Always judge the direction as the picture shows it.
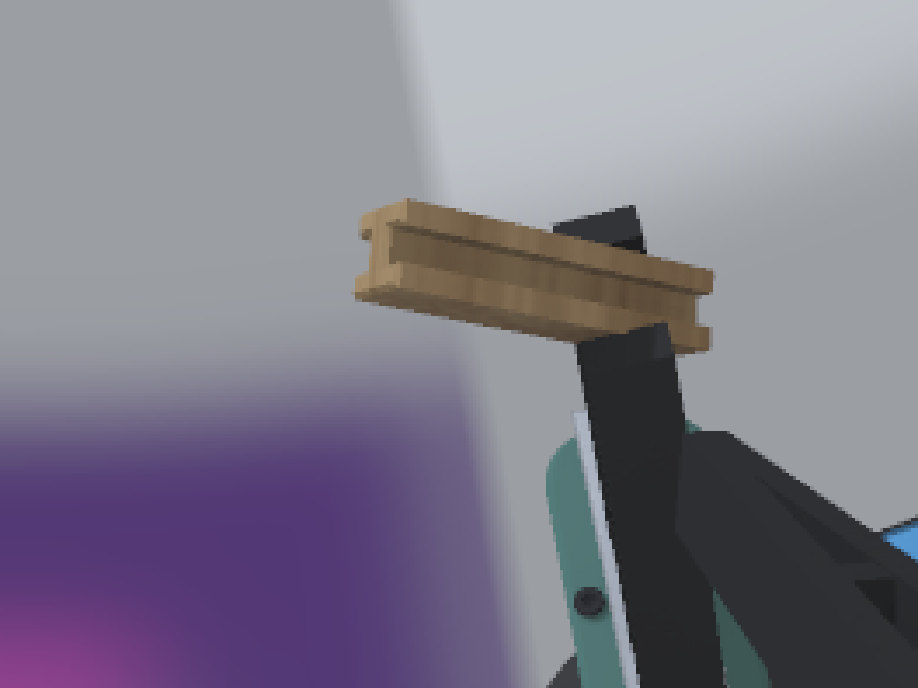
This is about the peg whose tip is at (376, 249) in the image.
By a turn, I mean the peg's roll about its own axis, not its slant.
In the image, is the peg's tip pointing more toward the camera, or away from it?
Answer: Toward

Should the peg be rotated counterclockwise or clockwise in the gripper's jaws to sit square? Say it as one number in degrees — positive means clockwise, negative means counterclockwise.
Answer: -25

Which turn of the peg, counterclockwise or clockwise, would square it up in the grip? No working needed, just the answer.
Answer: Counterclockwise
